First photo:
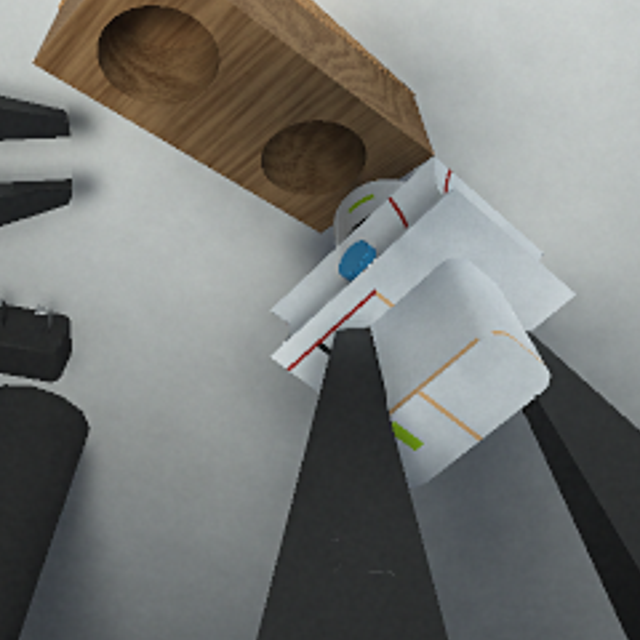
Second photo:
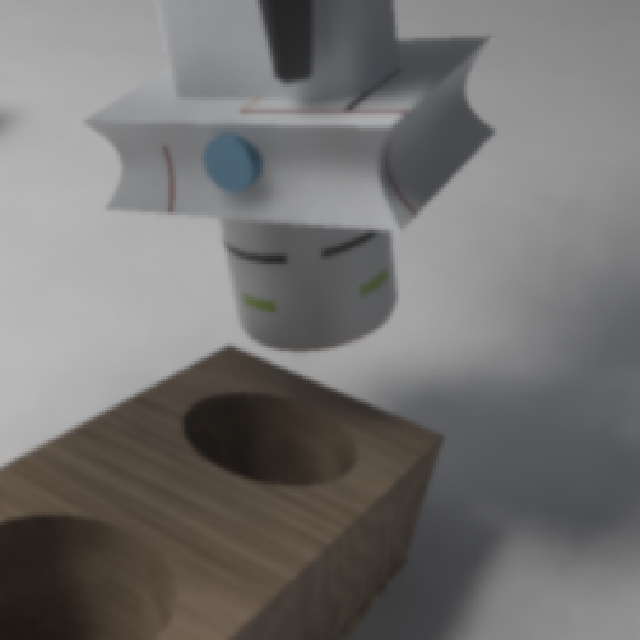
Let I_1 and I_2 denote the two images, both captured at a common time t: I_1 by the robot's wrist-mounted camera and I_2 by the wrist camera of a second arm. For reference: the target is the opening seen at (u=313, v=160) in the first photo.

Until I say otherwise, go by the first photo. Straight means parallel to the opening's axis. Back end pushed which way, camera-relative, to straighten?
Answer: Away from the camera.
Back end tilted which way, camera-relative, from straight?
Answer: Toward the camera.
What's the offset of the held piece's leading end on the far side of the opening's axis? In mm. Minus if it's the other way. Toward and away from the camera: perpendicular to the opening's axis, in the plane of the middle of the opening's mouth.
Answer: 14.2
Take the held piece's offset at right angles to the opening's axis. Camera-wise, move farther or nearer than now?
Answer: Nearer
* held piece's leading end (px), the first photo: (383, 223)
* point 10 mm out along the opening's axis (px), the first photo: (316, 184)
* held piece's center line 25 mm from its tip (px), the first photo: (401, 274)
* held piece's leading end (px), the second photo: (318, 311)
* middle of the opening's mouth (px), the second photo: (270, 436)
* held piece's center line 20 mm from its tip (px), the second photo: (303, 215)
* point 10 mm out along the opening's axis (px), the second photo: (280, 387)
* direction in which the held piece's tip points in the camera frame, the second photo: [0.20, 0.81, 0.55]
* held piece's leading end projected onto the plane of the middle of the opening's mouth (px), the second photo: (300, 387)
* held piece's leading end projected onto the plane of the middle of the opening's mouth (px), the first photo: (374, 182)
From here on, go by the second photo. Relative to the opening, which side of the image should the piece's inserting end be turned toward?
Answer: Left
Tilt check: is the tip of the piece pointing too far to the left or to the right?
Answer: right
